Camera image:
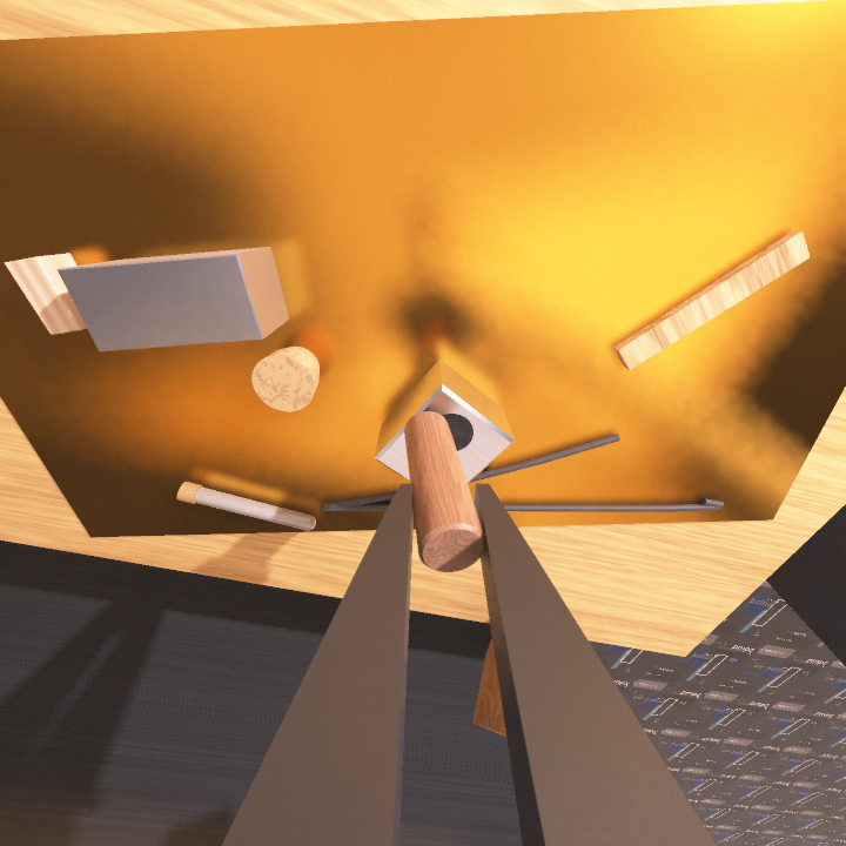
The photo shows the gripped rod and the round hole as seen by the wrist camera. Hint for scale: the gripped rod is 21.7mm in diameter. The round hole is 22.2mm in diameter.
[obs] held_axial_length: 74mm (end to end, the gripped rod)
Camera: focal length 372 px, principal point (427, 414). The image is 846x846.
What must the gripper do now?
Tilt the gripped rod's tail end 7° left, pivoting on its tip. Shift the gripped rod 12 mm right and 4 mm to the far side. Then guide it straight in.
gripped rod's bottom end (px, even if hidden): (426, 429)
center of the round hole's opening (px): (451, 433)
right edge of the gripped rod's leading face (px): (446, 427)
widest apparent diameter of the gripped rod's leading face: 40 px
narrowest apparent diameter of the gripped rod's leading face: 33 px
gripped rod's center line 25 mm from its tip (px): (433, 460)
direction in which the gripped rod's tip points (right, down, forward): [-0.12, -0.48, 0.87]
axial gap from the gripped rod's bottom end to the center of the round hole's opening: 1 mm
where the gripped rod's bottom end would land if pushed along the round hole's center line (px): (426, 428)
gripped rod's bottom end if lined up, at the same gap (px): (451, 434)
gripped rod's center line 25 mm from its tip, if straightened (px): (426, 459)
